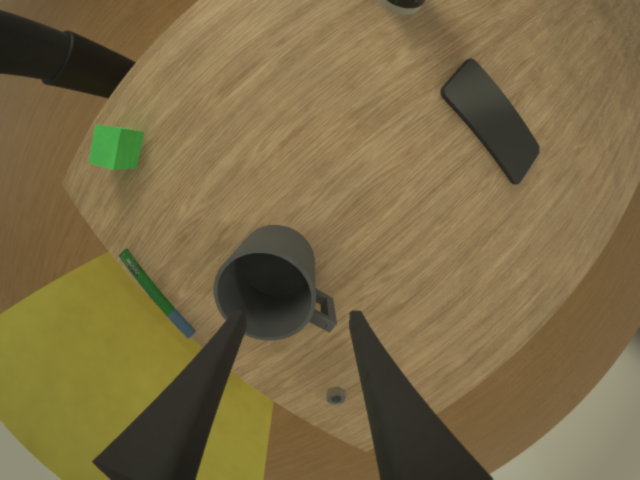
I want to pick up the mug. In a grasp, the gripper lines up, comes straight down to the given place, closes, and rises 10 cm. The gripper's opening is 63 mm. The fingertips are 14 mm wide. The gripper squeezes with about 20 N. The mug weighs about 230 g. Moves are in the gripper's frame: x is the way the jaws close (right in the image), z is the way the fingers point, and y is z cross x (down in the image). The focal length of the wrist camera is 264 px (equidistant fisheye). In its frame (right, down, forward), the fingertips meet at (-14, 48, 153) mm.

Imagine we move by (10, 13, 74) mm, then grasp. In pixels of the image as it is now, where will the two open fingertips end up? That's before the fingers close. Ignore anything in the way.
(277, 286) and (348, 285)

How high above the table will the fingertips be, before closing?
63 mm

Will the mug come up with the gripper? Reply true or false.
true
